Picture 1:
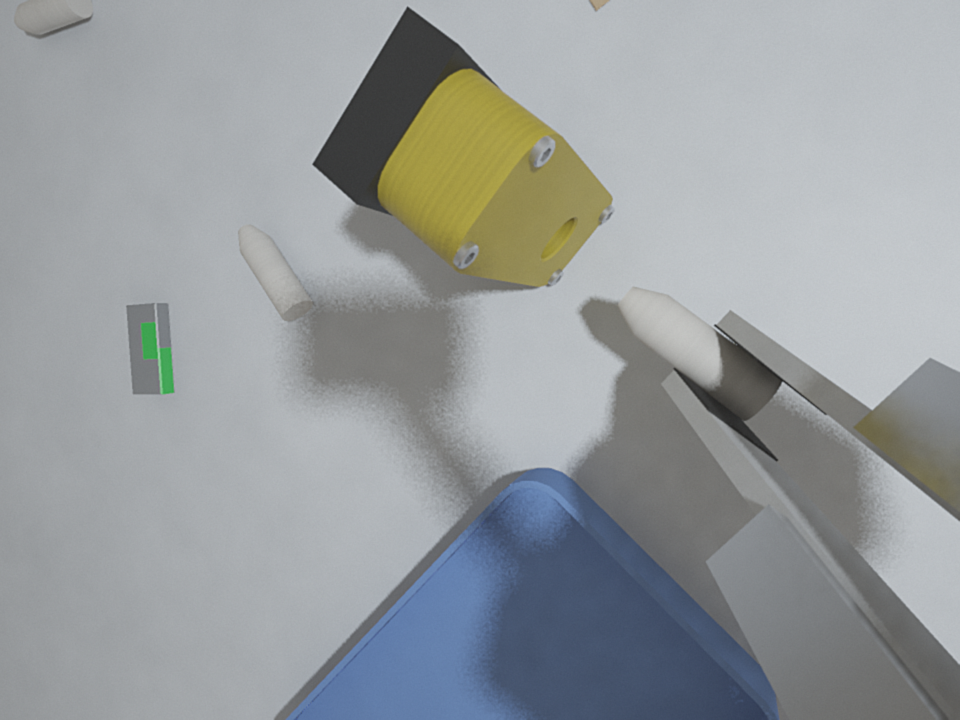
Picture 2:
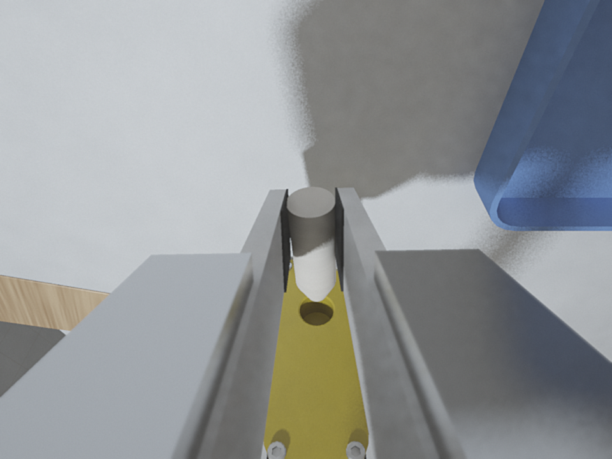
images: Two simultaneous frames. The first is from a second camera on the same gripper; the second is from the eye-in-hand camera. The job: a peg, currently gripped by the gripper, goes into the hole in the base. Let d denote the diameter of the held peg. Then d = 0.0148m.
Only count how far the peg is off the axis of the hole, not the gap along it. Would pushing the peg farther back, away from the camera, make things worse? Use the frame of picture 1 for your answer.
No

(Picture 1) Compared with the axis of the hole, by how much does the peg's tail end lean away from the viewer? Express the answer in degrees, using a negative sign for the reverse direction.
3

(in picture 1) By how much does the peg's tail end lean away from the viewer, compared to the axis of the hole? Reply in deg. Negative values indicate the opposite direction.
3

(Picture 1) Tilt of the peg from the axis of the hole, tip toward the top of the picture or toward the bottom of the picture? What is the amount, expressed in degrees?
Down, 2°

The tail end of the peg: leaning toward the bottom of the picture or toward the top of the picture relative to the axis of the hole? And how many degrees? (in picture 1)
Up, 2°

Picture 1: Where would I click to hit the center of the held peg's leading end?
[625, 296]

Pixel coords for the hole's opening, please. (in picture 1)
[559, 239]

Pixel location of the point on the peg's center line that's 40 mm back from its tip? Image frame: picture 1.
[744, 386]

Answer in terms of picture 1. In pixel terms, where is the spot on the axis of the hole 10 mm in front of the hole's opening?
[583, 259]

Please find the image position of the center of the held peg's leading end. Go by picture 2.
[316, 293]

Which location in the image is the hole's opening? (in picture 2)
[316, 309]

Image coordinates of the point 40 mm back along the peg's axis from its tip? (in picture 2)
[311, 215]

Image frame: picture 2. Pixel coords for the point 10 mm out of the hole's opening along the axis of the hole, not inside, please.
[316, 297]

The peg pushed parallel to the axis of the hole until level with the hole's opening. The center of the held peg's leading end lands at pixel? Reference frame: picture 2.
[317, 330]

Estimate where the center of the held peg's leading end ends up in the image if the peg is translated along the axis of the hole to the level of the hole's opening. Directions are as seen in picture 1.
[550, 235]

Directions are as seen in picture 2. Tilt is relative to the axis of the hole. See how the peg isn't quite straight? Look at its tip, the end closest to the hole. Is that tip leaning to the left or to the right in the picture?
Right

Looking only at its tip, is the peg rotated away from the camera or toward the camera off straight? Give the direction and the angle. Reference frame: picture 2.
Toward the camera, 3°

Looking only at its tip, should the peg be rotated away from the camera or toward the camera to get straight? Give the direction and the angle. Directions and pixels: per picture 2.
Away from the camera, 3°
